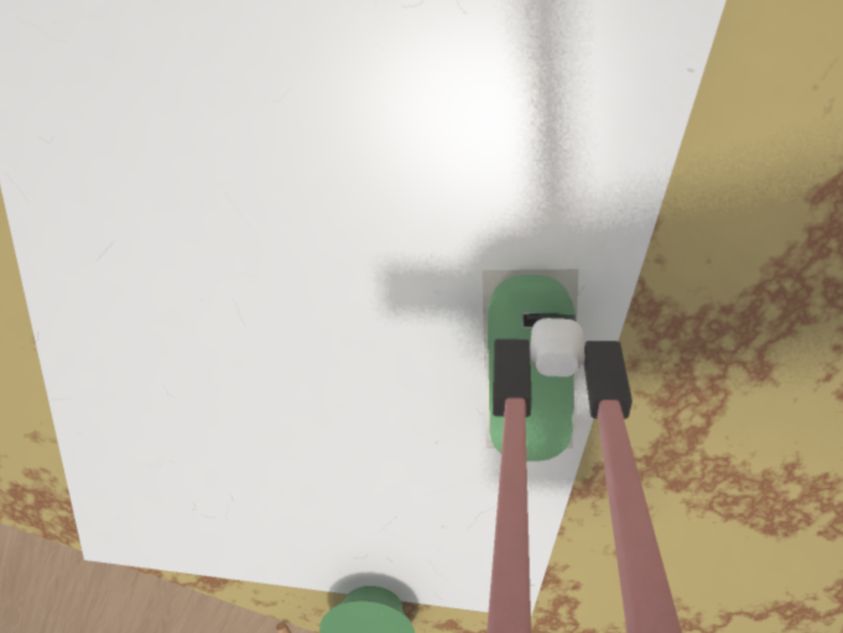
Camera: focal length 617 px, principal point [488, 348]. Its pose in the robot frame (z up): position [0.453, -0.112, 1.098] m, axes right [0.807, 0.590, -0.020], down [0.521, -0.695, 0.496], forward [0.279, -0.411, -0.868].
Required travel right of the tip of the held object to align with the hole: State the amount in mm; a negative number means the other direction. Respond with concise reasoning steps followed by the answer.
Leading end at [557, 320], hole at [540, 320]
Gap along the axis ≈ 2.0 mm
Pushed straight in, it lands at [556, 318]
Its miss has a component of 16.4 px right
Scale that way ≈ 2.91 px/mm
Offset = 16.4 / 2.91 = 5.6 mm
Answer: -5.6

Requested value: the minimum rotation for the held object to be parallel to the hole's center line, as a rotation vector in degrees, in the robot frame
[-5, 2, -1]

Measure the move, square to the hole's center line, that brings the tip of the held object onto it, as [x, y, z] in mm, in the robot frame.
[-4.1, -3.9, 0.1]

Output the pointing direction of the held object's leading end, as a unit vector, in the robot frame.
[0.14, -0.04, -0.99]

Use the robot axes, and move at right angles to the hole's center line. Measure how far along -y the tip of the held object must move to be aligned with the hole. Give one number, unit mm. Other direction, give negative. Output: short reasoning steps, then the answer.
Move right ≈ -5.6 mm, along [0.64, 0.77, -0.04]
Move farther from the camera ≈ -0.6 mm, along [0.76, -0.63, 0.16]
y: -5.6 × 0.77 + -0.6 × -0.63 = -3.9 mm
Answer: +3.9

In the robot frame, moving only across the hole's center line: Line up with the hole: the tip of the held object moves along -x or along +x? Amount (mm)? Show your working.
Move right ≈ -5.6 mm, along [0.64, 0.77, -0.04]
Move farther from the camera ≈ -0.6 mm, along [0.76, -0.63, 0.16]
x: -5.6 × 0.64 + -0.6 × 0.76 = -4.0 mm
Answer: 4.0 mm -x

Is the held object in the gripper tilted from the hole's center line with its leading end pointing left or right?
right

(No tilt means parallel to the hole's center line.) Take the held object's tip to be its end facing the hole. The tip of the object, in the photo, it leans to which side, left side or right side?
right
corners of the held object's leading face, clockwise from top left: [540, 313], [575, 314], [574, 326], [539, 325]
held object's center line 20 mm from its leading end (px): [557, 342]
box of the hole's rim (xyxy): [522, 313, 558, 326]
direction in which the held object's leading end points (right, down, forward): [0.11, -0.39, 0.92]
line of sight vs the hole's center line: 18°
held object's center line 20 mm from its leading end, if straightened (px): [562, 339]
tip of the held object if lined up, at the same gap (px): [540, 321]
